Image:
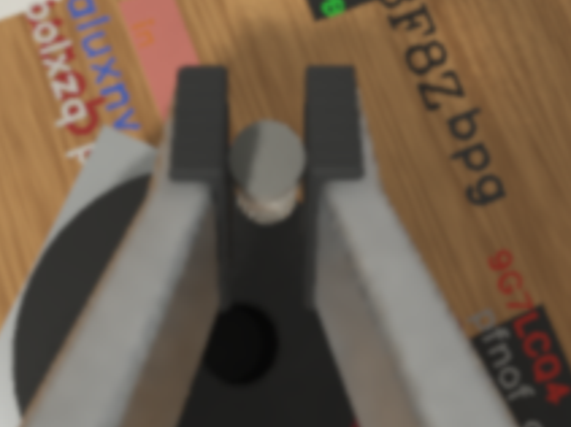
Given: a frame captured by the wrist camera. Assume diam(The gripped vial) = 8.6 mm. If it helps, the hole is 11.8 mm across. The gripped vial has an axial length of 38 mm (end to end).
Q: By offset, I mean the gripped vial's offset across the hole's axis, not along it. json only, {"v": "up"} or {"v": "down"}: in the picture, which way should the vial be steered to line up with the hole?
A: {"v": "down"}
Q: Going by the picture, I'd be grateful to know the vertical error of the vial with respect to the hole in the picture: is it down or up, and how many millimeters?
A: Up, 21 mm
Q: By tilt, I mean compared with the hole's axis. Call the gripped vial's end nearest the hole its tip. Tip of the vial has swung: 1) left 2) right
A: 2
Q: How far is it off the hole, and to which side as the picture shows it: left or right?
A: 1 mm to the right
